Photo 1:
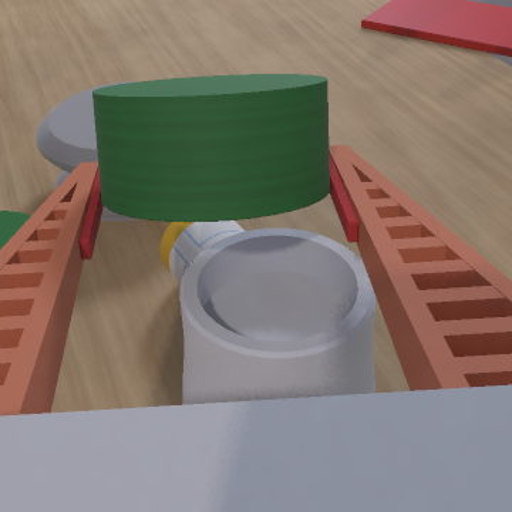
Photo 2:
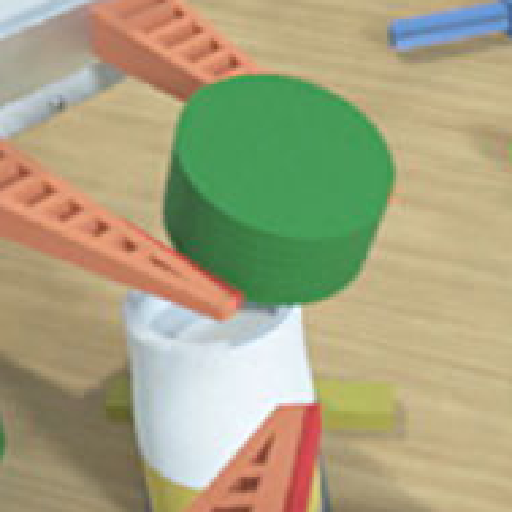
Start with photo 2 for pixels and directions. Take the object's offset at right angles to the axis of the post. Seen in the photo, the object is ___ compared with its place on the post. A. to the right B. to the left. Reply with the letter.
A
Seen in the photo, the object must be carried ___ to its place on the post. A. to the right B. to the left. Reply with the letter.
B
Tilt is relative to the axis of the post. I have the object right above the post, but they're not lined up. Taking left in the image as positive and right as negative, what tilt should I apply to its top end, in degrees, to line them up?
13.7°
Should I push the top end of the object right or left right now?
Left
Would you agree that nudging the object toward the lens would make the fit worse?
No
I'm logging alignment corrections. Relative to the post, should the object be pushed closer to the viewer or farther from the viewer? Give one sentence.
It should be pushed closer to the viewer.
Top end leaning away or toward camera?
toward
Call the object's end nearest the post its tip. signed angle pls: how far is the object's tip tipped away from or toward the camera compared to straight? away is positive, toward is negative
+16.0°
